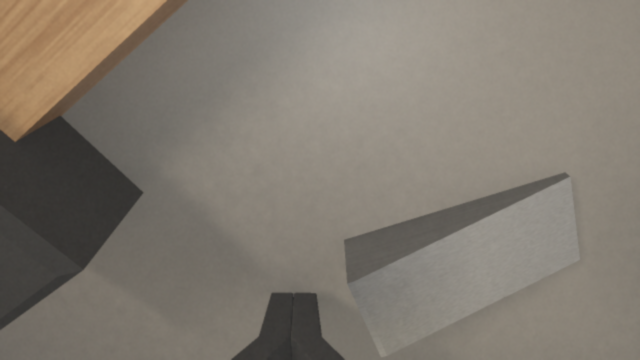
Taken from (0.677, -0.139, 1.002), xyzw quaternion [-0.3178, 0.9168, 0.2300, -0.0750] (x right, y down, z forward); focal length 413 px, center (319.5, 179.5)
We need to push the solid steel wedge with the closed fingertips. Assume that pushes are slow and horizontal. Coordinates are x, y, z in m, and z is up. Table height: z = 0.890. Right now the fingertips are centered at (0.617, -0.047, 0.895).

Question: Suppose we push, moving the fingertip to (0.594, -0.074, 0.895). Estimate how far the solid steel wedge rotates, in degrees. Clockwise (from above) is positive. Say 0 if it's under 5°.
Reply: -10

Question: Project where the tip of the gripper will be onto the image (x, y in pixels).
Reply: (392, 297)

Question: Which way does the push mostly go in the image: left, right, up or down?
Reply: right
